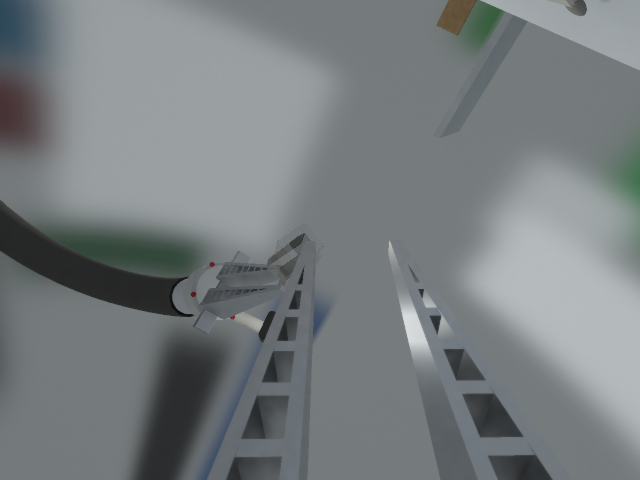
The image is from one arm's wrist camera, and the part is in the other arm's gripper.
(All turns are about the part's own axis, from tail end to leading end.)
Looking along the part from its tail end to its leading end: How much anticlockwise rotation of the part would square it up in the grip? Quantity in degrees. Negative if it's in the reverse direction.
-27
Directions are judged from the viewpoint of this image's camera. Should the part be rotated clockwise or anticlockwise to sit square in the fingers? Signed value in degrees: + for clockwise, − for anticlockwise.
-27
